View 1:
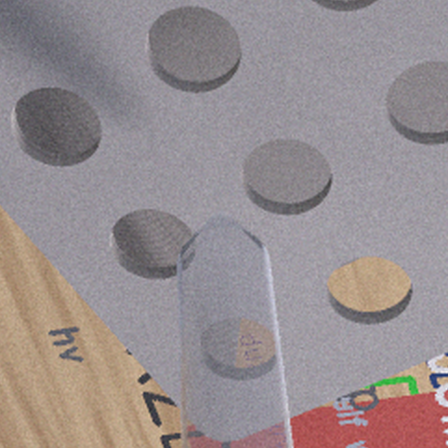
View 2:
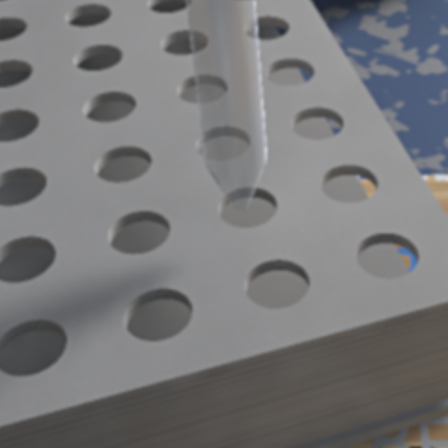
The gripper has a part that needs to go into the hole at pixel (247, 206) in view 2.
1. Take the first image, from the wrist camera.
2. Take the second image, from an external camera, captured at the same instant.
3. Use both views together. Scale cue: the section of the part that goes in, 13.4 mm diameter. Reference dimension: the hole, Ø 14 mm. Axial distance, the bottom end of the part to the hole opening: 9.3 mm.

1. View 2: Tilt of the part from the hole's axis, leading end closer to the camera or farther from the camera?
closer
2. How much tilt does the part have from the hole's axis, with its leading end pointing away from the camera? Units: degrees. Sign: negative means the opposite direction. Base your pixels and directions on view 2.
-8.1
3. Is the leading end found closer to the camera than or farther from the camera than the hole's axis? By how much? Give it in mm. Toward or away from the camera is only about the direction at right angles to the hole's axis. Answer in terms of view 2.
9.5 mm closer
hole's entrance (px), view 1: [286, 177]
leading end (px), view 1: [220, 221]
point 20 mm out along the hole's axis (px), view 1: [279, 255]
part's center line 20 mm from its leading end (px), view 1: [225, 298]
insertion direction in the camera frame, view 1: [0.08, -0.63, 0.78]
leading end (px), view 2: [240, 205]
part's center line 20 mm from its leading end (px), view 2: [233, 127]
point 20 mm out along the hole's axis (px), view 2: [242, 140]
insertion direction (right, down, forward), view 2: [-0.01, 0.81, 0.58]
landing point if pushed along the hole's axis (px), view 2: [243, 236]
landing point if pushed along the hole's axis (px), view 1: [225, 186]
